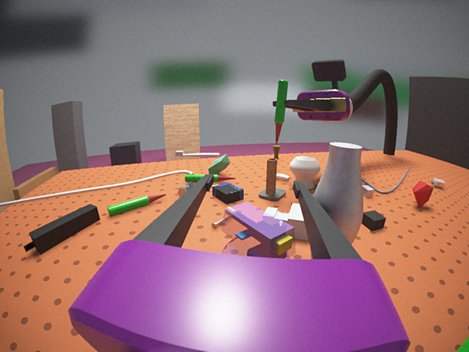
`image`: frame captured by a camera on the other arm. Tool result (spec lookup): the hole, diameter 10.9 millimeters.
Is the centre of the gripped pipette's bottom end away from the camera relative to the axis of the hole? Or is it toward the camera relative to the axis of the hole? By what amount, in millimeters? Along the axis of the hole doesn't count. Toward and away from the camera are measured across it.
Can't tell exactly from this view: somewhere between 1.0 mm toward and 25.0 mm away. I'd look again from closer, or from another side.

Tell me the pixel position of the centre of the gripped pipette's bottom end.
(276, 144)

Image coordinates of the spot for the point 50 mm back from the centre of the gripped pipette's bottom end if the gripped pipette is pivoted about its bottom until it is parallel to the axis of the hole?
(277, 108)

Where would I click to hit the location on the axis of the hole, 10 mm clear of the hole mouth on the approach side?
(272, 152)

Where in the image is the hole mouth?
(272, 159)

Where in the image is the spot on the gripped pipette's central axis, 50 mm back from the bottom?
(280, 108)

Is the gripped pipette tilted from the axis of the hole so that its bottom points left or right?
Left

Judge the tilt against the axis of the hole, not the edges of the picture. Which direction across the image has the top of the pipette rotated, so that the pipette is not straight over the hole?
Right
